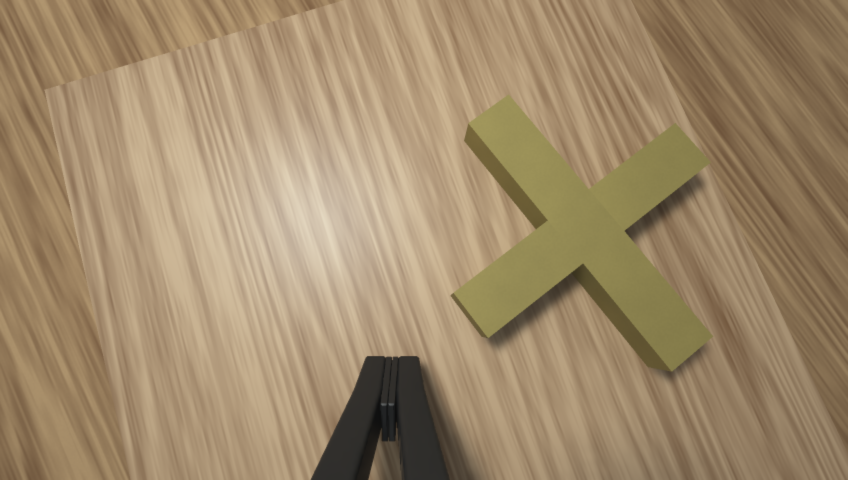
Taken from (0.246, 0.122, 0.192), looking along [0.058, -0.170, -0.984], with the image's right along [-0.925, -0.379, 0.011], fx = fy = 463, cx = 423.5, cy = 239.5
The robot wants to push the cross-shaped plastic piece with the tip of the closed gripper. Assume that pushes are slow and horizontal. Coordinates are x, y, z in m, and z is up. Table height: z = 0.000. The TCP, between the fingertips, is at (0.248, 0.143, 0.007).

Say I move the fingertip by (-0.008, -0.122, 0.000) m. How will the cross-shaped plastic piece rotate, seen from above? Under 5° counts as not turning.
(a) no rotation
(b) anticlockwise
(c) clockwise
c

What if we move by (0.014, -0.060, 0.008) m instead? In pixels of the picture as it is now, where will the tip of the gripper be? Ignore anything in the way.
(419, 214)

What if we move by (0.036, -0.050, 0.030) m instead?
(346, 201)

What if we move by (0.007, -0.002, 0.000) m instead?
(376, 362)
